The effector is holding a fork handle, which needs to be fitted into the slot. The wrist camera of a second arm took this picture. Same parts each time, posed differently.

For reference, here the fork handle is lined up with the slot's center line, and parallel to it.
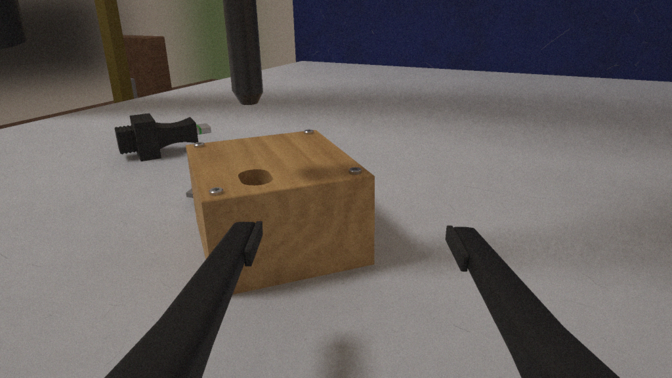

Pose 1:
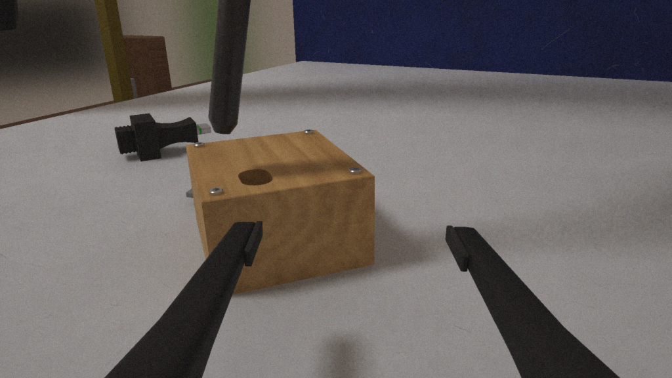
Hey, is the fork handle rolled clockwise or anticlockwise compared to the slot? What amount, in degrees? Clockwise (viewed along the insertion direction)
0 degrees
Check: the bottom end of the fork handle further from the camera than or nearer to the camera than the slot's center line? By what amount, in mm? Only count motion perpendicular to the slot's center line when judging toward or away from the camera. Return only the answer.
6.7 mm further
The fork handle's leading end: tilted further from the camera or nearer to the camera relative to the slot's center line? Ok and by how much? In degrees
2 degrees nearer
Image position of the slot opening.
(255, 177)
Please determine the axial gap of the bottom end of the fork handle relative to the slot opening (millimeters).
16.5

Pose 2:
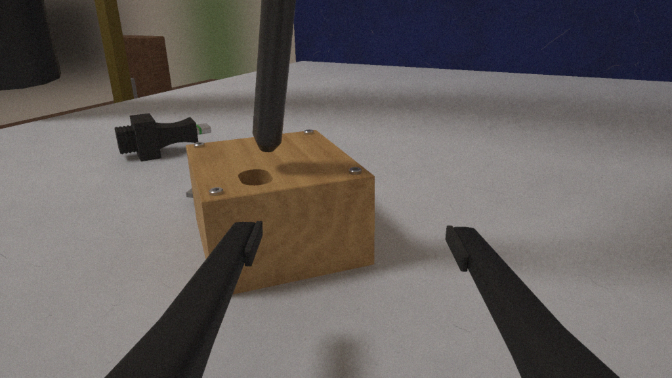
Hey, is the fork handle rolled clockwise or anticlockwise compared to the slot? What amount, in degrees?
1 degree clockwise
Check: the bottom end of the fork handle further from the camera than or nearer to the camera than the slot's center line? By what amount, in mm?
7.9 mm further
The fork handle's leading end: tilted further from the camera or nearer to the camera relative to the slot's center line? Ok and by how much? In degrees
11 degrees further
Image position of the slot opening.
(255, 177)
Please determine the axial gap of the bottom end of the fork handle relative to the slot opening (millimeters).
9.0

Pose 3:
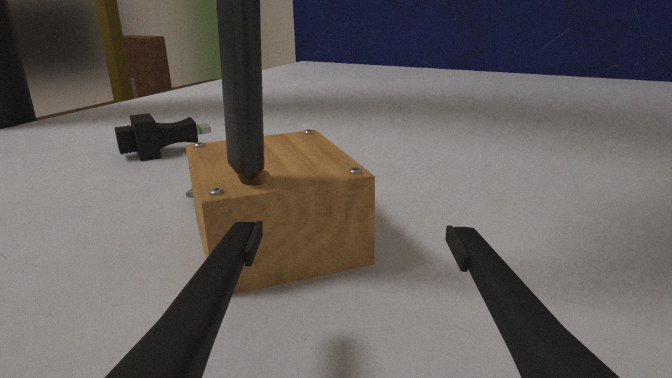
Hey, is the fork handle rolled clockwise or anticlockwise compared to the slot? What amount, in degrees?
22 degrees anticlockwise
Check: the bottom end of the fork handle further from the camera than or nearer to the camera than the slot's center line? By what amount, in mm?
4.9 mm nearer
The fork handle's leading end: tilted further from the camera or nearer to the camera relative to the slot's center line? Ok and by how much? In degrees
10 degrees further
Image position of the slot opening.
(255, 177)
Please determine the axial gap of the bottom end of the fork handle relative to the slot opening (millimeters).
3.4

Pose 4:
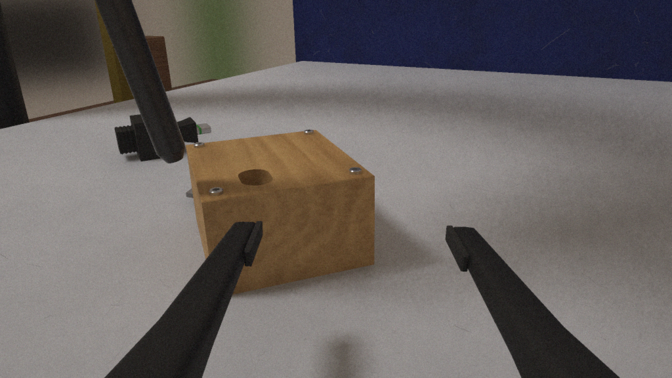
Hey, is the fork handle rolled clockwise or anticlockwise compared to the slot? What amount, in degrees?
1 degree anticlockwise
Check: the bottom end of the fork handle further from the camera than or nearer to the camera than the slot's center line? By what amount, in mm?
3.2 mm nearer
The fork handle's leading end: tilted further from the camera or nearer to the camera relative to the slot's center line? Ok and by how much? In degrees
1 degree further
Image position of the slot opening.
(255, 177)
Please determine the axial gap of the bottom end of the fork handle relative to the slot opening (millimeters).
11.2

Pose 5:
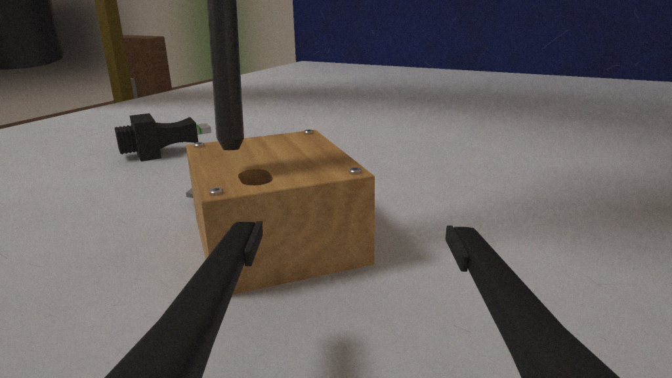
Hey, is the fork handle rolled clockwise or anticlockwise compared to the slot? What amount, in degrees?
3 degrees clockwise
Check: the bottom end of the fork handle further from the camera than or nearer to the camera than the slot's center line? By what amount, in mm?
6.3 mm further
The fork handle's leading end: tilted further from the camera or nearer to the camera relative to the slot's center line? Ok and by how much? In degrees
10 degrees nearer
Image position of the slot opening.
(255, 177)
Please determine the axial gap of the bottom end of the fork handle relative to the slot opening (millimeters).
9.6

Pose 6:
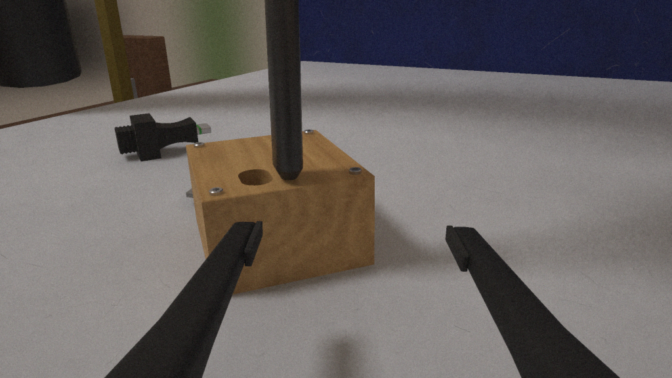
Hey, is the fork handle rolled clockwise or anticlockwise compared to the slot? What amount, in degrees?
2 degrees clockwise
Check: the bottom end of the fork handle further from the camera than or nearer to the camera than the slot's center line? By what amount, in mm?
4.9 mm nearer
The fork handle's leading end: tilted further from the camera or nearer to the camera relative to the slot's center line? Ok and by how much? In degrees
1 degree nearer
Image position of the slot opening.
(255, 177)
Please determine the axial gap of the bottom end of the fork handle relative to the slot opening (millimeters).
1.2

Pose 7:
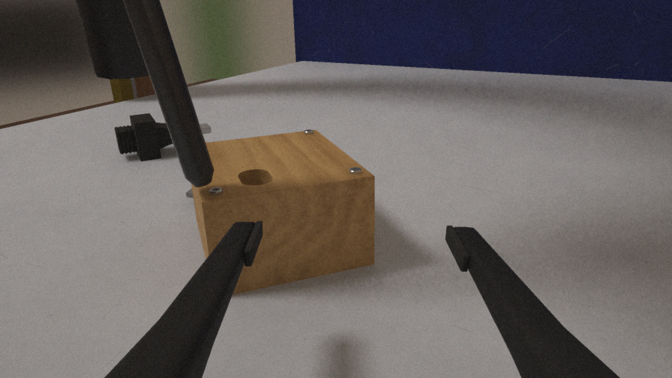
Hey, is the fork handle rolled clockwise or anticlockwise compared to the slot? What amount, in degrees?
3 degrees anticlockwise
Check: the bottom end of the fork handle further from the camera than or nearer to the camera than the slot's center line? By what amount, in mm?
11.4 mm nearer
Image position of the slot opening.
(255, 177)
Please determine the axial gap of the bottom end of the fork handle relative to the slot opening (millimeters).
4.3
